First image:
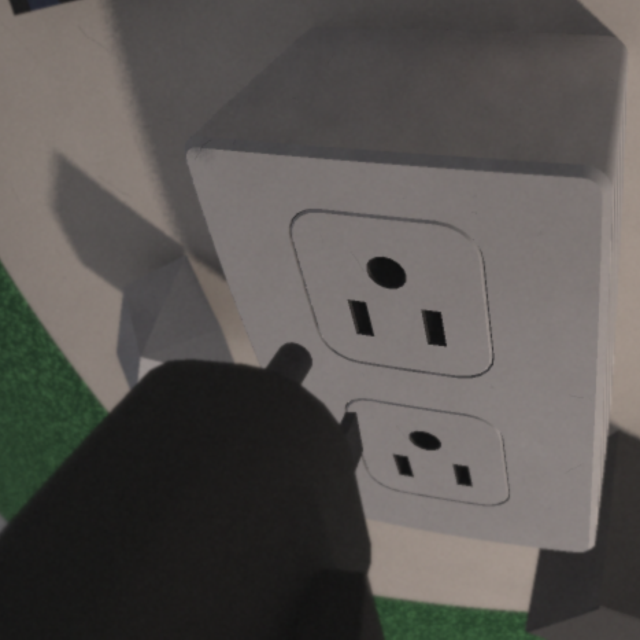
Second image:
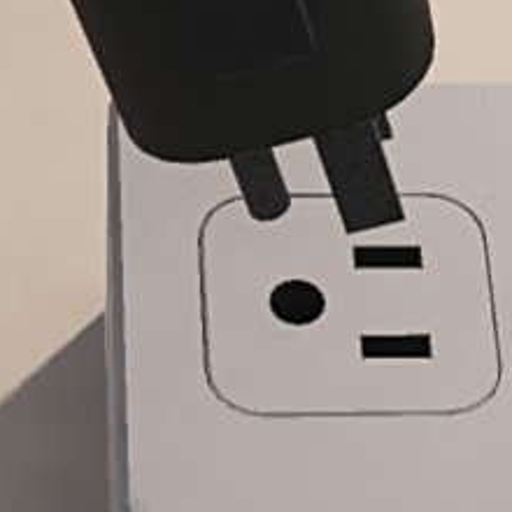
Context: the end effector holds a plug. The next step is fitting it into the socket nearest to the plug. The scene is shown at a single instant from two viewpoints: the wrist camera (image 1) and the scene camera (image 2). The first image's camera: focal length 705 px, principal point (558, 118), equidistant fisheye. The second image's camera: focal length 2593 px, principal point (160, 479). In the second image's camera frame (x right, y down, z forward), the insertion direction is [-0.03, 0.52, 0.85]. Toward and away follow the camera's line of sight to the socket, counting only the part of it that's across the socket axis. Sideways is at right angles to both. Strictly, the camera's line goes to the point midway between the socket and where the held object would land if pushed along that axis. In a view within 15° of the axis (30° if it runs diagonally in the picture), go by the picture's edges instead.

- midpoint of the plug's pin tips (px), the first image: (303, 395)
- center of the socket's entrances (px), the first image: (392, 300)
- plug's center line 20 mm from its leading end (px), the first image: (251, 489)
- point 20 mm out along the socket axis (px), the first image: (348, 396)
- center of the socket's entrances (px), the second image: (347, 301)
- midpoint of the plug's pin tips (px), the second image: (323, 195)
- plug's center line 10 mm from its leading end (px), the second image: (300, 129)
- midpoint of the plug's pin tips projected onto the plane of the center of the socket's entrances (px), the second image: (306, 328)
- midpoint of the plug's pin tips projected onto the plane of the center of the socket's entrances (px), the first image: (365, 274)
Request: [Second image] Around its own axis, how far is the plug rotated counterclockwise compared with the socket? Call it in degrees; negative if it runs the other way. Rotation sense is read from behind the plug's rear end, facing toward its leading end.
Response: 2
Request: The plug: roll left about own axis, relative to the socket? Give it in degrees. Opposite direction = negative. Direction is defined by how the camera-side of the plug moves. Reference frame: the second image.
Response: -2
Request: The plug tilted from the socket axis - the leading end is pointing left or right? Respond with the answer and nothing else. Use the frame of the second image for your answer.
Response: right
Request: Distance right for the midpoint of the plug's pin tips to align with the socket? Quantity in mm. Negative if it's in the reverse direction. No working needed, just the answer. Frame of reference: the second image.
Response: 4.3
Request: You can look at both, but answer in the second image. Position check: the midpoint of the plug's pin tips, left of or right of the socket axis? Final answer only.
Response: left
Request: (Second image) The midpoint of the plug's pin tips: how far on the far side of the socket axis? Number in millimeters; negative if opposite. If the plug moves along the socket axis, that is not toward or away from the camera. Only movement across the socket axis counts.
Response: -4.5
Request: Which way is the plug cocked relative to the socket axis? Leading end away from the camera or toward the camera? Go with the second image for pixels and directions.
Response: toward
